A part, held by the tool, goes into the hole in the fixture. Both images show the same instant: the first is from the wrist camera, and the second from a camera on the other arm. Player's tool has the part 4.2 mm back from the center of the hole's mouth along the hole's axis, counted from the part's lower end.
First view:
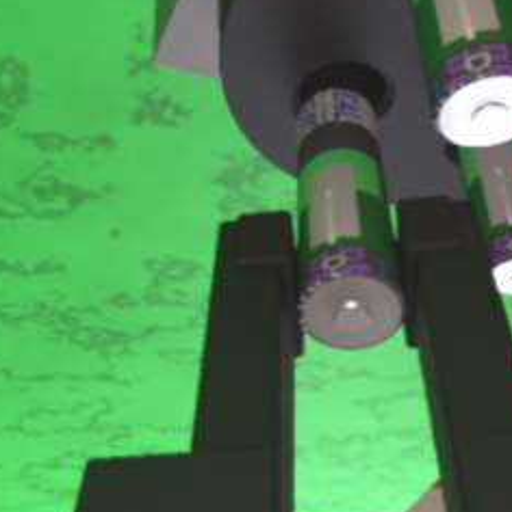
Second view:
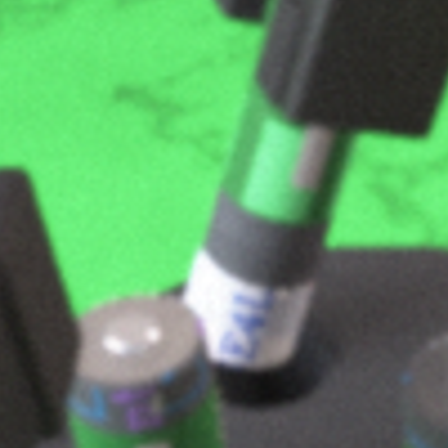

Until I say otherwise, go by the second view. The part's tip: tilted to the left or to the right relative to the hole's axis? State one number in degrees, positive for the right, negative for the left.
-21
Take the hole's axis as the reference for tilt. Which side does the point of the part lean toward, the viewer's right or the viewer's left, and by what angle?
The viewer's left, 21°
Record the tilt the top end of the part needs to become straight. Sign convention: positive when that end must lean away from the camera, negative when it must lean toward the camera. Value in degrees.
-5°
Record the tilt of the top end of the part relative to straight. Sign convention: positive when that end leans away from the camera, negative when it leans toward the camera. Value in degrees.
5°
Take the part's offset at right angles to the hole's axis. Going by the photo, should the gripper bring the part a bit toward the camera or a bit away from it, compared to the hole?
A bit toward the camera, 1.6 mm.
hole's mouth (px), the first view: (343, 98)
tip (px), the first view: (336, 124)
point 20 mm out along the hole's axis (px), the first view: (351, 167)
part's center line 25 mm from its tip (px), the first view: (341, 182)
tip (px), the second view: (236, 334)
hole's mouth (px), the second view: (265, 357)
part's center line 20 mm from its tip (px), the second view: (269, 227)
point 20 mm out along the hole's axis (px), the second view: (253, 256)
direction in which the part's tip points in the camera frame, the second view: [-0.29, 0.85, 0.45]
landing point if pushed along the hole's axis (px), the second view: (239, 354)
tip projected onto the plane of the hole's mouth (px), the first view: (334, 110)
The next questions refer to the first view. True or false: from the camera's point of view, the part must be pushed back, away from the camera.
False
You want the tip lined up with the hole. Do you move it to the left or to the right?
right
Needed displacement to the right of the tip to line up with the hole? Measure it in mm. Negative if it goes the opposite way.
2.3
